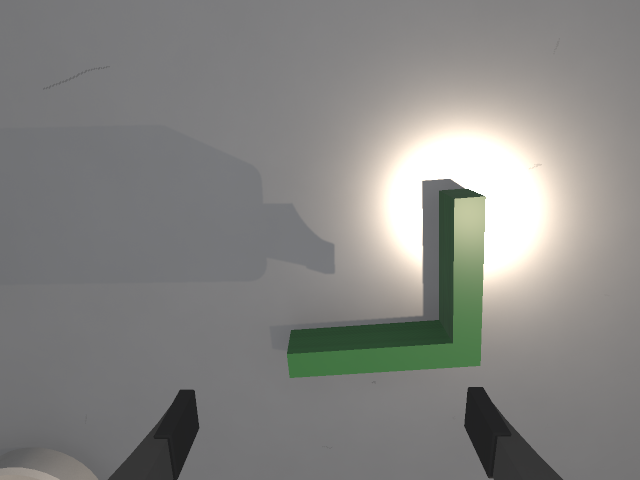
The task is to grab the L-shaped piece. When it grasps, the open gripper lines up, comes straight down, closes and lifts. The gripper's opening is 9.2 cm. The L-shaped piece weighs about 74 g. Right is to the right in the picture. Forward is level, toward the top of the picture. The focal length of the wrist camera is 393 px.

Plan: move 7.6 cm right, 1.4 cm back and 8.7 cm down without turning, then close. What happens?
It's held firmly, and lifts cleanly.
